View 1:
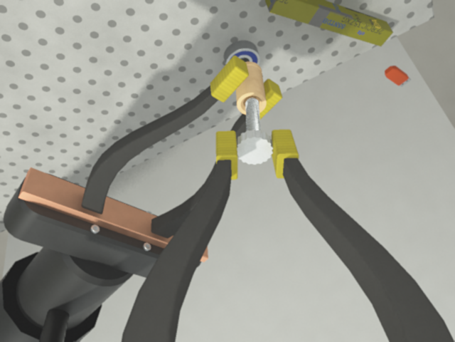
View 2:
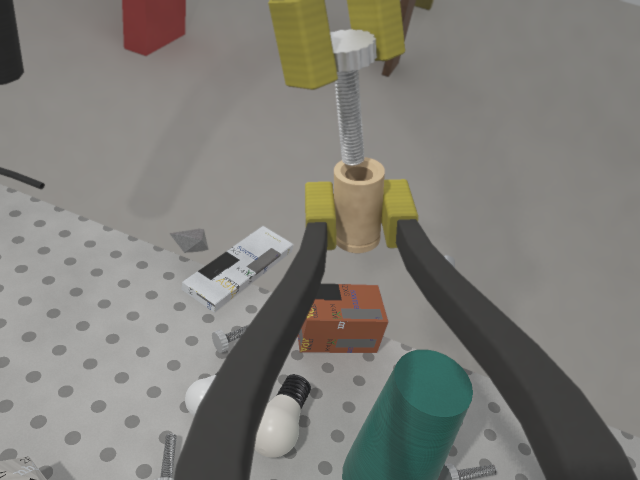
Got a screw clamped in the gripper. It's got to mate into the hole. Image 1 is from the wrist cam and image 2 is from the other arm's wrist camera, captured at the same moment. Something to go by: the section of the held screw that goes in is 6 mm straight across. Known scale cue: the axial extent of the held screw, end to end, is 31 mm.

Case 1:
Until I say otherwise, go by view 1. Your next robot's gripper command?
Swing the screw's back end 2 degrees right and 5 degrees away from the camera, pivoting on its leading end. Shift the screw 2.4 mm away from the camera. Then guide it straight in.

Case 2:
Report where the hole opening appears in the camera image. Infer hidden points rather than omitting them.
(251, 104)

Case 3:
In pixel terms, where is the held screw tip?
(252, 103)

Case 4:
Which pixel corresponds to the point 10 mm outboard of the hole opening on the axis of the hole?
(253, 119)

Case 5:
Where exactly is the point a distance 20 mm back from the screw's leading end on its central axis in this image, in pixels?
(253, 132)

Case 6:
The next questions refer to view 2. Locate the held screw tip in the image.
(353, 159)

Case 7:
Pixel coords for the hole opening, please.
(359, 170)

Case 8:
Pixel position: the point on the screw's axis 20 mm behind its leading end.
(347, 88)

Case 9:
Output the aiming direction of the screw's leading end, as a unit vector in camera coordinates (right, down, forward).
[0.10, 0.78, 0.61]

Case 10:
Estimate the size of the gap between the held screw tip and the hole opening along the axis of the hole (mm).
2.1

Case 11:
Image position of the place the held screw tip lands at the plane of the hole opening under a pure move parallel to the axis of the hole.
(353, 166)

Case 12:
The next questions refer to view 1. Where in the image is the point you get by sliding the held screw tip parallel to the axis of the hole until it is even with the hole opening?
(251, 100)
